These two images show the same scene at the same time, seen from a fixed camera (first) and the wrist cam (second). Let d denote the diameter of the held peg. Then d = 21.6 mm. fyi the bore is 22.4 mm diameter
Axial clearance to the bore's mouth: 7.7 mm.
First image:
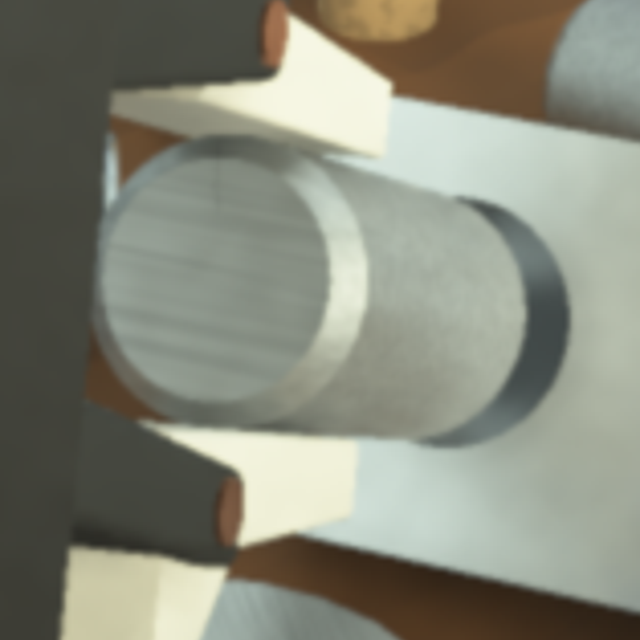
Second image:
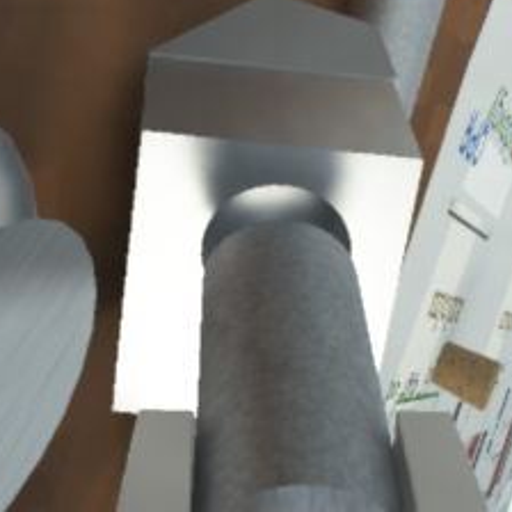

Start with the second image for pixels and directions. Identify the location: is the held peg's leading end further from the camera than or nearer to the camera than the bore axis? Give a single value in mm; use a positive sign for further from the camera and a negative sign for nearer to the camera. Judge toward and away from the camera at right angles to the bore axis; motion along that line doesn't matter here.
-1

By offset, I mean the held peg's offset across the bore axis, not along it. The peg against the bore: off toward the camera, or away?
toward the camera
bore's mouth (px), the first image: (447, 321)
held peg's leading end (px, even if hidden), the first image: (410, 315)
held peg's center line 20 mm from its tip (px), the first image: (335, 301)
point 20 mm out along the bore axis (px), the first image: (380, 305)
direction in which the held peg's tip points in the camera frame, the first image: [0.28, 0.03, 0.96]
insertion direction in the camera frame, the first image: [0.27, 0.05, 0.96]
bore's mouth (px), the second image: (275, 251)
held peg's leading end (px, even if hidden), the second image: (279, 279)
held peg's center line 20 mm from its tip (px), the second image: (287, 383)
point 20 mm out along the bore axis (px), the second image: (285, 347)
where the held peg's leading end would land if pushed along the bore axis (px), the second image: (275, 245)
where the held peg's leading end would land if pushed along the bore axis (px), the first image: (435, 321)
